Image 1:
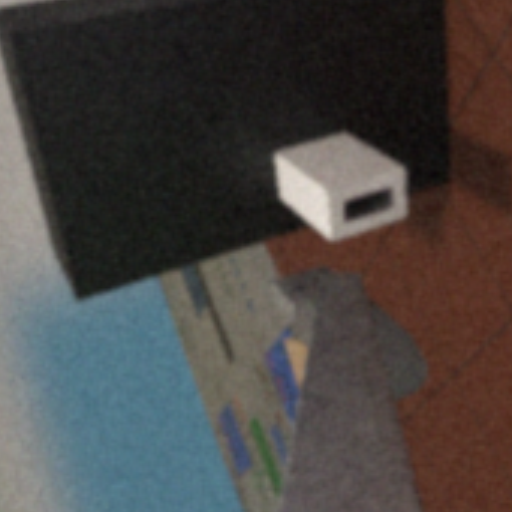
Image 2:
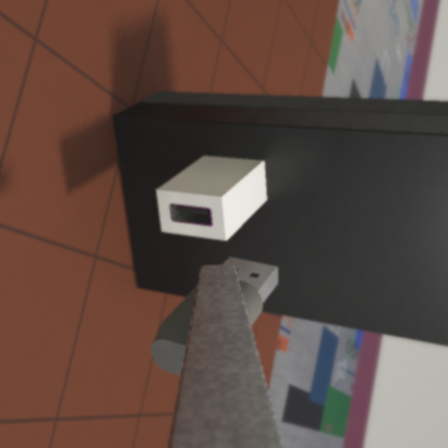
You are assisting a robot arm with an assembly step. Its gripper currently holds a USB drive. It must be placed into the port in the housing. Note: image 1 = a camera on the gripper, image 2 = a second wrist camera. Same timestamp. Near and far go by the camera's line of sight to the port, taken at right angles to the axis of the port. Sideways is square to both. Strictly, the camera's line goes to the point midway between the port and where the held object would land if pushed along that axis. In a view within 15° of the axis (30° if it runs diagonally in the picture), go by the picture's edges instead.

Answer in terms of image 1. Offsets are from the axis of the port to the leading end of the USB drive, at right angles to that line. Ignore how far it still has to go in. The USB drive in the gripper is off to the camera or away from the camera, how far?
To the camera, 17.9 mm.
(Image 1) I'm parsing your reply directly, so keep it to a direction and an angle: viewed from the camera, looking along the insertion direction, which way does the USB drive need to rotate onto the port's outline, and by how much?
counterclockwise 3.3°
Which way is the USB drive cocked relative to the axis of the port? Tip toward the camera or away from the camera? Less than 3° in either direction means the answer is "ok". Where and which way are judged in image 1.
ok
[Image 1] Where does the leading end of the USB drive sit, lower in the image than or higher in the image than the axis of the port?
Lower
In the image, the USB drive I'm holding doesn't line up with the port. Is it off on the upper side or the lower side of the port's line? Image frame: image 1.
lower
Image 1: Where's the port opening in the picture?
(368, 204)
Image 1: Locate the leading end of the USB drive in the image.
(299, 281)
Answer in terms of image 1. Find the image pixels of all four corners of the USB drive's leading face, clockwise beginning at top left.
(270, 280), (326, 263), (327, 283), (271, 300)
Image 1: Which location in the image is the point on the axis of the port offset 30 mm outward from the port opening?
(443, 257)
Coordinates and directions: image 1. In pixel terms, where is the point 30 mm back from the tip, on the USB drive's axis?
(378, 362)
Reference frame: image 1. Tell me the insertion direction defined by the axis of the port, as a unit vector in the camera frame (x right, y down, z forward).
[-0.46, -0.33, 0.82]
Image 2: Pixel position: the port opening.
(190, 214)
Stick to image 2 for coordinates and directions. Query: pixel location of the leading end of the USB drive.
(253, 269)
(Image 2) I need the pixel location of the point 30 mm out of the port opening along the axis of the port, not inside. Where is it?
(131, 265)
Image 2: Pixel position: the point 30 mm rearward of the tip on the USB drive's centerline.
(192, 342)
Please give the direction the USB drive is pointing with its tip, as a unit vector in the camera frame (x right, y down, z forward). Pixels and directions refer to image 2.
[0.45, -0.37, 0.81]
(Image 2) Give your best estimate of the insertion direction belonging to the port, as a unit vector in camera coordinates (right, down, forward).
[0.45, -0.37, 0.81]
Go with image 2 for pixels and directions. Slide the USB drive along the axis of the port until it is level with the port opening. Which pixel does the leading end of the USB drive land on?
(288, 229)
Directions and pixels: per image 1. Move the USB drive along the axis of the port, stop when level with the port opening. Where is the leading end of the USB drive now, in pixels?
(255, 237)
